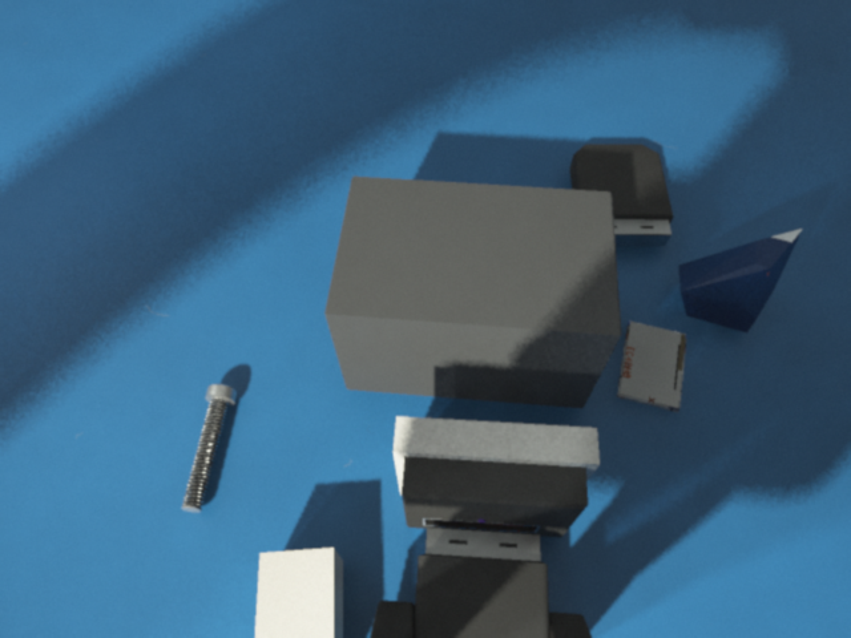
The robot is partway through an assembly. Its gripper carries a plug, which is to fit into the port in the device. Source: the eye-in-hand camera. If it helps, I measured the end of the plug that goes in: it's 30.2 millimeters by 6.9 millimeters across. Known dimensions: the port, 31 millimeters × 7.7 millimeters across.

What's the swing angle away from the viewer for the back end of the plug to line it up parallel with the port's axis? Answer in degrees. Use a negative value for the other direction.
0
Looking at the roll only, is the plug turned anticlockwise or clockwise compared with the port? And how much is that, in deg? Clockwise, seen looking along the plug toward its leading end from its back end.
0°
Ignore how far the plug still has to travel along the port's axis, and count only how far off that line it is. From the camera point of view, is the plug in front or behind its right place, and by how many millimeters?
In front, 2.7 mm
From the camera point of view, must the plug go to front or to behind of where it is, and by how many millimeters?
To behind, 2.7 mm
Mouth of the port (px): [480, 525]
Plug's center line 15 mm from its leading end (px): [481, 592]
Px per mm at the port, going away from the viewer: 0.8
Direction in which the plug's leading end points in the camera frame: [0.07, -0.86, 0.50]
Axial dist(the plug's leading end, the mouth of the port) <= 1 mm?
No
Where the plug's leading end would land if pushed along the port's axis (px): [482, 523]
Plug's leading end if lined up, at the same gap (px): [480, 535]
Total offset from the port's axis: 2.8 mm
